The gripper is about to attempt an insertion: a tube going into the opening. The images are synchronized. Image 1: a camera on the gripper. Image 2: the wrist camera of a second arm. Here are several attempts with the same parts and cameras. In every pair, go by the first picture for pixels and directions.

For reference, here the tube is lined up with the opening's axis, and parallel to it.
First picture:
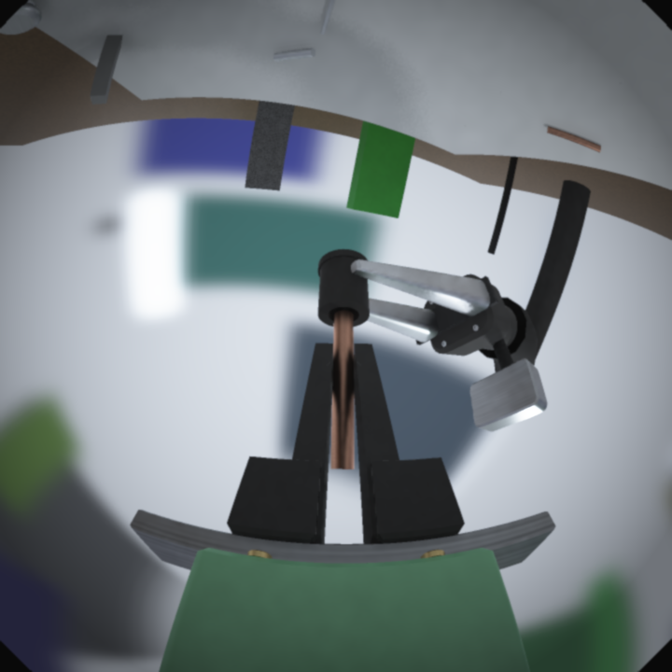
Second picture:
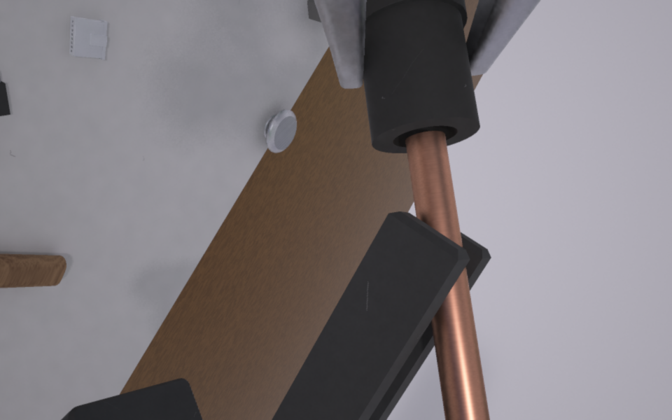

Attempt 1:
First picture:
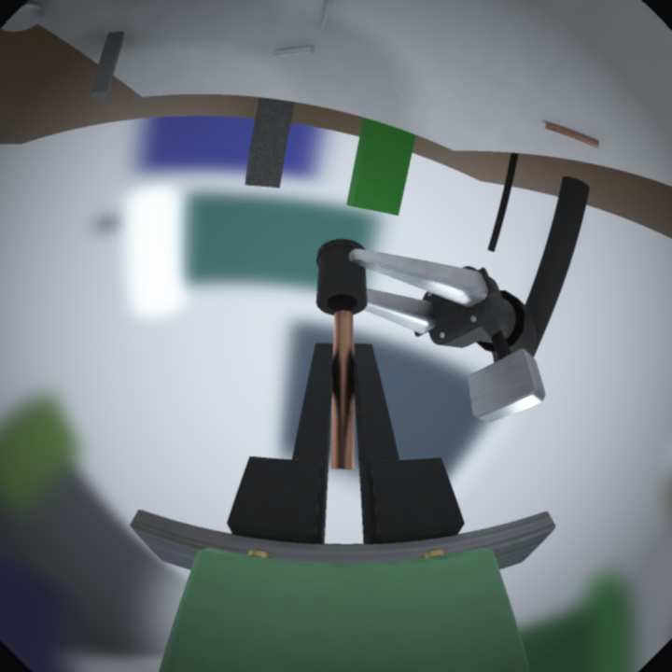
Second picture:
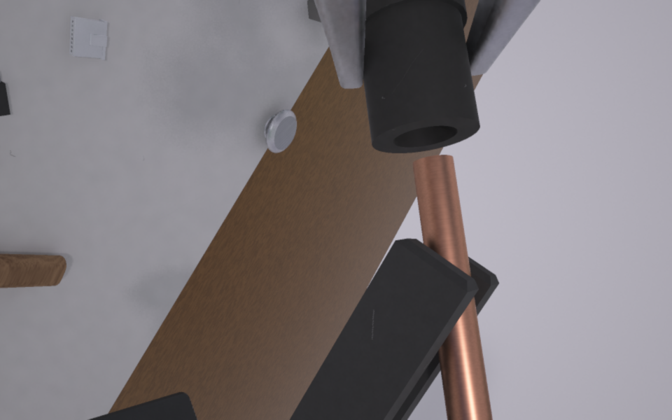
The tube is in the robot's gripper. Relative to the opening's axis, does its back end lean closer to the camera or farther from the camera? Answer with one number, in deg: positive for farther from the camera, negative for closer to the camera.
0
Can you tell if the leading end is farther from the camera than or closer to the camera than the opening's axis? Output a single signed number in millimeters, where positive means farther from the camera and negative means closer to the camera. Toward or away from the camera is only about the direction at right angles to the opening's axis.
+1.6
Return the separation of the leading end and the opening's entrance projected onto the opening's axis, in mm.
7.2 mm

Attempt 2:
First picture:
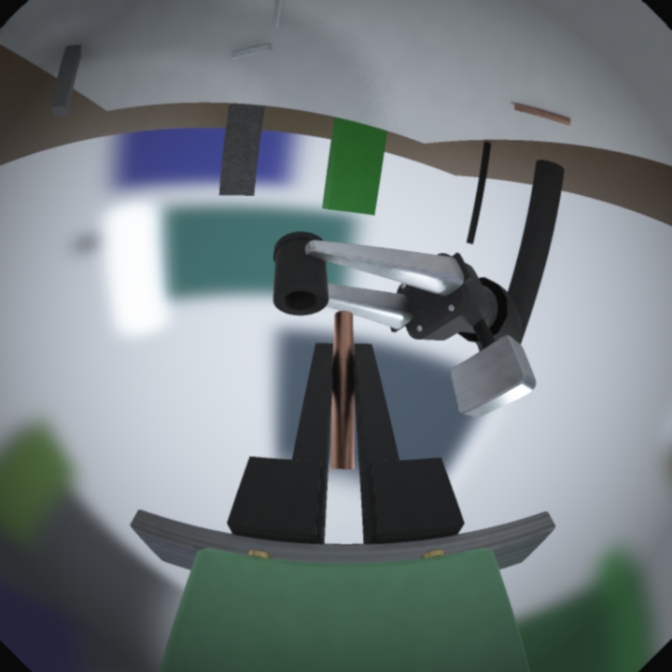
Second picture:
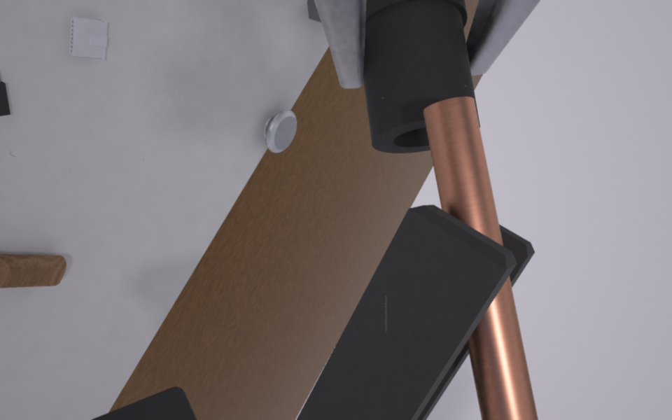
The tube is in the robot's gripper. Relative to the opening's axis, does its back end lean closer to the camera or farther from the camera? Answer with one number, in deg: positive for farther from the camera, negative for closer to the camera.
0
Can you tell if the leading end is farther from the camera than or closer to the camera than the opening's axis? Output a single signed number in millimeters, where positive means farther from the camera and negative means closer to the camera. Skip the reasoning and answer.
+14.2
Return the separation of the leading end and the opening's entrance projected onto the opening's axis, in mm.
1.8 mm
